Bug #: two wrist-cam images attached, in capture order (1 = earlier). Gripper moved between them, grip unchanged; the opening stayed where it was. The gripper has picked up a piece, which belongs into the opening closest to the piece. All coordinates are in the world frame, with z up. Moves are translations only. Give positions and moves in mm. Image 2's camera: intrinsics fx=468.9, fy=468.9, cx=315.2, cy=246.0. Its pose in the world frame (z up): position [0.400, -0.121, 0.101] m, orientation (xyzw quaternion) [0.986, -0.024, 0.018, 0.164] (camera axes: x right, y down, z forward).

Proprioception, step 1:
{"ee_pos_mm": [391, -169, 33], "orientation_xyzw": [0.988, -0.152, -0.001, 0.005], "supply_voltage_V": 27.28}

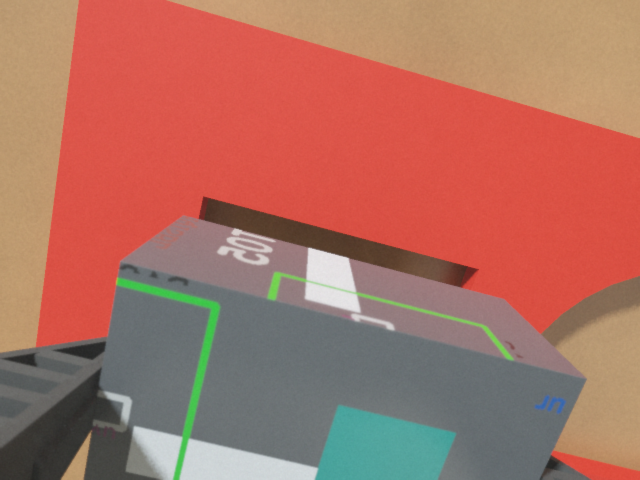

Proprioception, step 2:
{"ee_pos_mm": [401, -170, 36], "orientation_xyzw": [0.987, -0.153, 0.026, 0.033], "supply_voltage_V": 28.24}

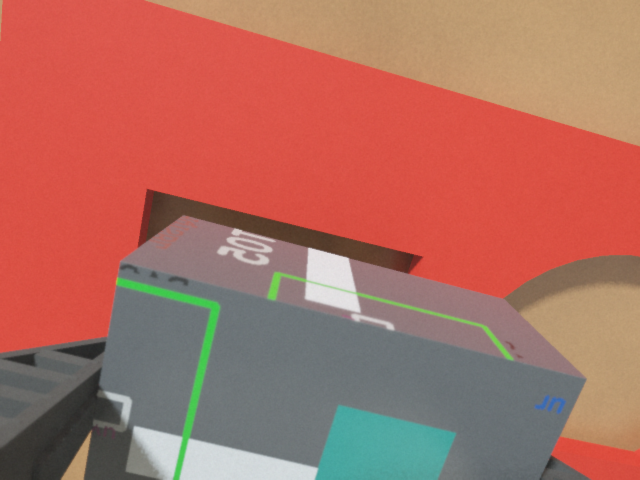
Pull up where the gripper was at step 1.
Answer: [391, -169, 33]
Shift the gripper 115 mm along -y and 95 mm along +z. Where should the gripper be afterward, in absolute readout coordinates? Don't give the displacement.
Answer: [401, -285, 131]
